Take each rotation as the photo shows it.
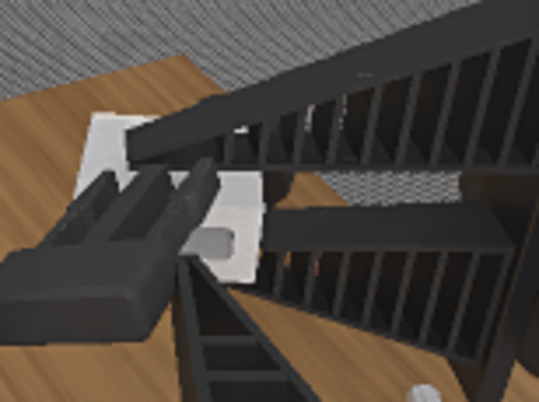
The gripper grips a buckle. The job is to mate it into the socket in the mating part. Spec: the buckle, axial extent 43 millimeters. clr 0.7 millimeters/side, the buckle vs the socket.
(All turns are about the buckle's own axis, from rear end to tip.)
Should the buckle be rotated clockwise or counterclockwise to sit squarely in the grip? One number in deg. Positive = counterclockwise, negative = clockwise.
-19
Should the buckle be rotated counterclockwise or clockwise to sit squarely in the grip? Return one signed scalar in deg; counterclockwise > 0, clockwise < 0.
-19
